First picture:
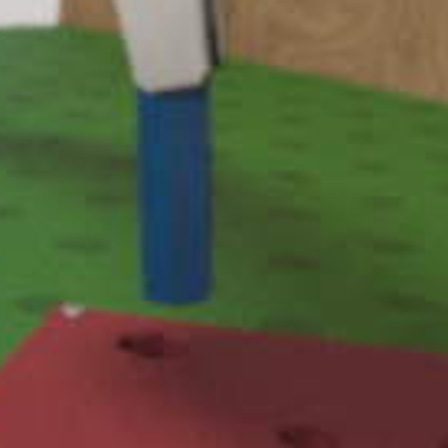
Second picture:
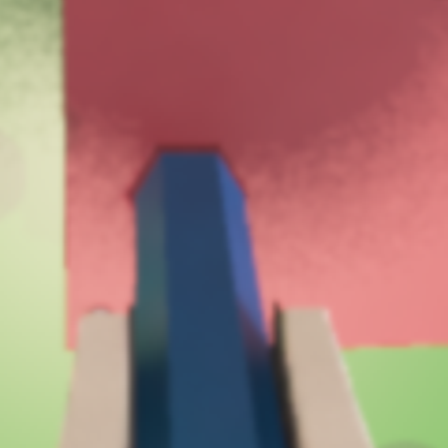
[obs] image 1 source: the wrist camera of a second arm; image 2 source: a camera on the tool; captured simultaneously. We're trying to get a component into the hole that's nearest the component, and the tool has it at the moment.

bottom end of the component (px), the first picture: (178, 297)
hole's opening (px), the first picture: (155, 344)
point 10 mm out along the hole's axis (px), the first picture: (159, 298)
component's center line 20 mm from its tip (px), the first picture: (176, 200)
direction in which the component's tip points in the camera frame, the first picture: [0.05, 0.95, 0.32]
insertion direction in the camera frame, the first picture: [-0.05, 0.94, 0.35]
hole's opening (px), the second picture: (185, 195)
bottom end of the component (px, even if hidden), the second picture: (189, 195)
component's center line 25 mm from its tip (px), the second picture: (196, 280)
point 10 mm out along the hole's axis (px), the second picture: (188, 218)
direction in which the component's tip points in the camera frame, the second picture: [0.05, -0.26, 0.96]
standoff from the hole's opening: 11 mm
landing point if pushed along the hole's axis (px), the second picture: (186, 171)
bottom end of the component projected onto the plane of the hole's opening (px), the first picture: (174, 346)

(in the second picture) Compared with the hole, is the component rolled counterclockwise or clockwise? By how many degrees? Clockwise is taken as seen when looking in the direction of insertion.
1° counterclockwise

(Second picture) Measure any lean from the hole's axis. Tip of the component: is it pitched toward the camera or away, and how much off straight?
Toward, 6°

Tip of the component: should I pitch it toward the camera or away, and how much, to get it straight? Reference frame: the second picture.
Away, 6°

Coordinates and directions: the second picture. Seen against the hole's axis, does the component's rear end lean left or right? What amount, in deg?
1° left

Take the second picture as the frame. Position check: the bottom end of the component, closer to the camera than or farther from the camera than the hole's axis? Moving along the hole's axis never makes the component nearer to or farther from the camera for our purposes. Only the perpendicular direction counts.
closer

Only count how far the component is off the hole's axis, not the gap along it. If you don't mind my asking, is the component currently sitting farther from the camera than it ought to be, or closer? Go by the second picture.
closer

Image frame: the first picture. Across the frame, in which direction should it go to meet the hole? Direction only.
left
